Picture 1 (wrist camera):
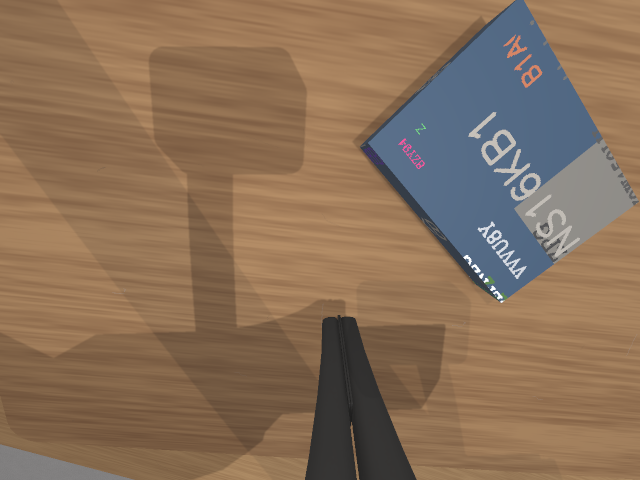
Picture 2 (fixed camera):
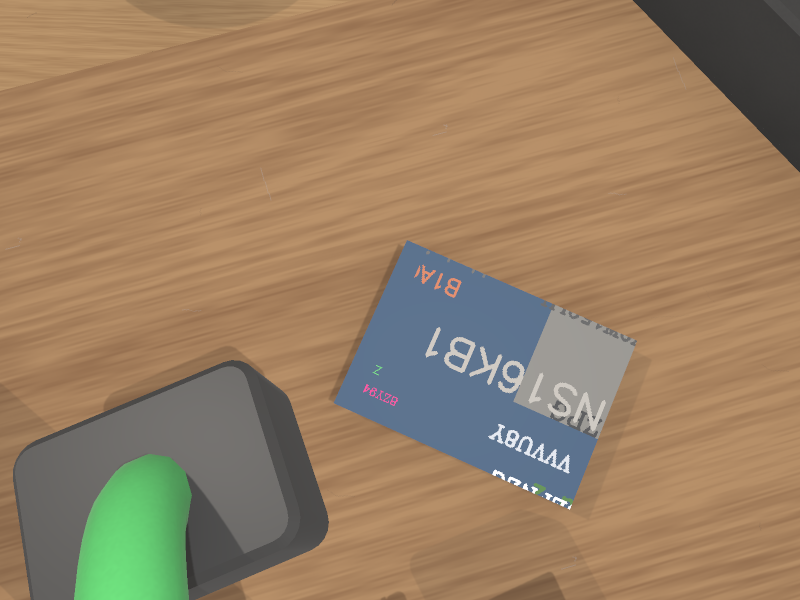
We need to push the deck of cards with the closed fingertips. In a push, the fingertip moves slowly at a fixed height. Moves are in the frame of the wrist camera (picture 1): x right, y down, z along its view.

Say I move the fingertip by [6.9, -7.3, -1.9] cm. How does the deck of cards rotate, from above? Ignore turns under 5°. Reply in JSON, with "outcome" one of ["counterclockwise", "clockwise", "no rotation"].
{"outcome": "no rotation"}
